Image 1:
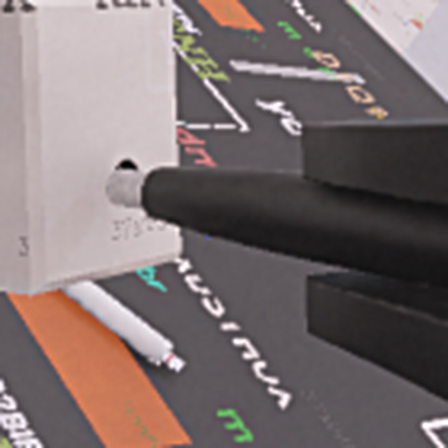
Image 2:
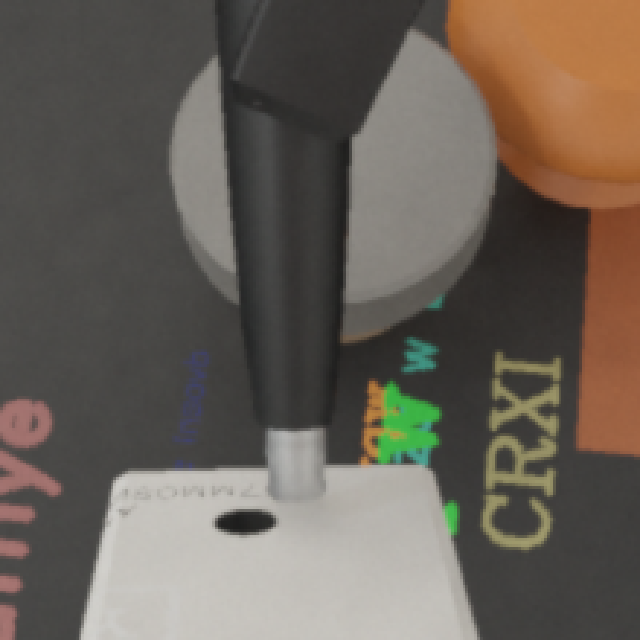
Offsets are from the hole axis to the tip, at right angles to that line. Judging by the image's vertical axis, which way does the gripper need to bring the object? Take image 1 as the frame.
Up
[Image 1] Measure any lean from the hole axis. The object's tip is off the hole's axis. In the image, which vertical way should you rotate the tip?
Down
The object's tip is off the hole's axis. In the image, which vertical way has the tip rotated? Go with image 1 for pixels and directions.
Up
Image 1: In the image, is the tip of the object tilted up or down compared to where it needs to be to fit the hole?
up
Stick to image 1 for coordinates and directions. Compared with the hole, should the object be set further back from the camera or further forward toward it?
Further back
